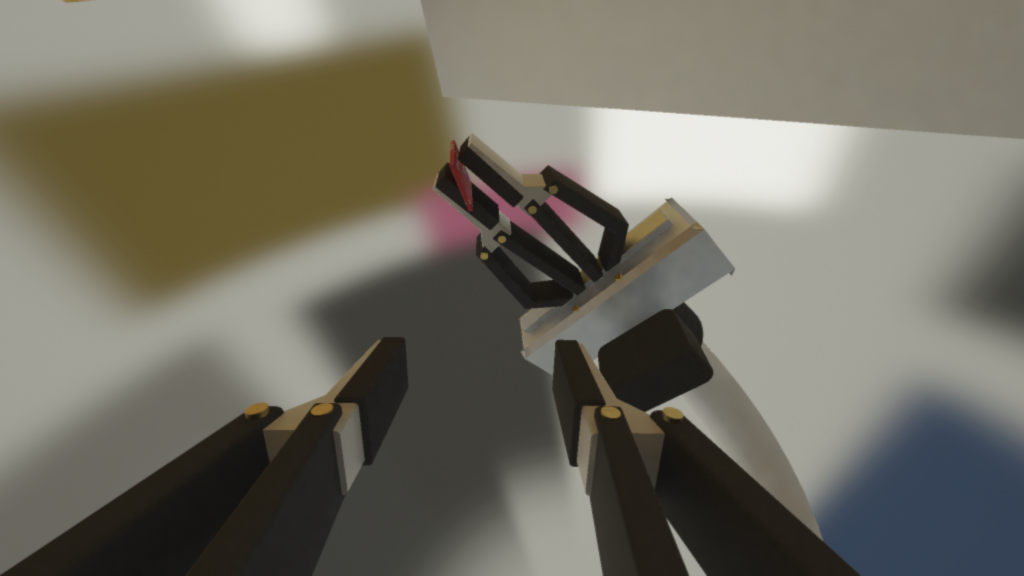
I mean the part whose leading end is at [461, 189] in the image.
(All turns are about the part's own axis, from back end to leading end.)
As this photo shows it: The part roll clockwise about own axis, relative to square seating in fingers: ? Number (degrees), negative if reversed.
+29.7
